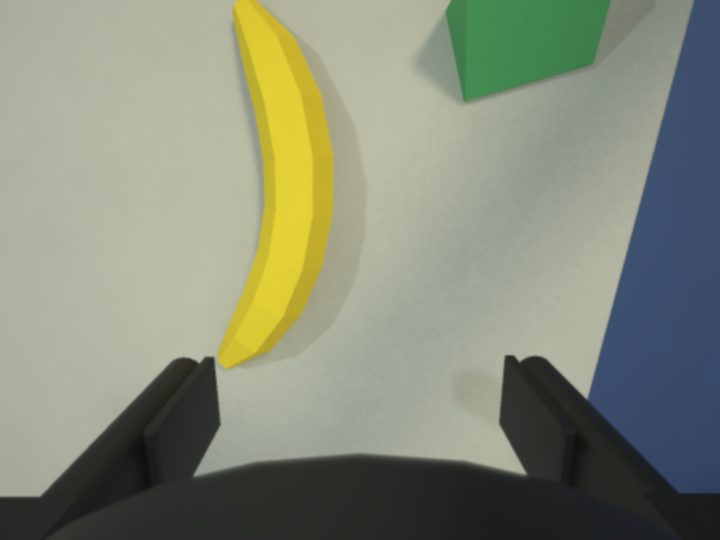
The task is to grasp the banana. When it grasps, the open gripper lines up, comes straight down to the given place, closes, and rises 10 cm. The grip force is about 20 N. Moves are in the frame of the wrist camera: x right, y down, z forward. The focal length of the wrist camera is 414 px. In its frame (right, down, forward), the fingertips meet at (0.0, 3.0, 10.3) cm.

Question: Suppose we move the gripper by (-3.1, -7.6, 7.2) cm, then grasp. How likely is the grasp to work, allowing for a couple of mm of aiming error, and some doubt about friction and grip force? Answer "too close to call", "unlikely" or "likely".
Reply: too close to call

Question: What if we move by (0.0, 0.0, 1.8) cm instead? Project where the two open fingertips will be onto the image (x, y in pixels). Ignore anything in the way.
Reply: (240, 372) and (479, 371)

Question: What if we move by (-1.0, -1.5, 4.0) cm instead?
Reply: (230, 312) and (433, 311)

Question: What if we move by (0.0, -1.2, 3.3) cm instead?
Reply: (253, 326) and (467, 325)

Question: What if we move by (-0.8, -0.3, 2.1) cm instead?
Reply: (216, 359) and (451, 358)
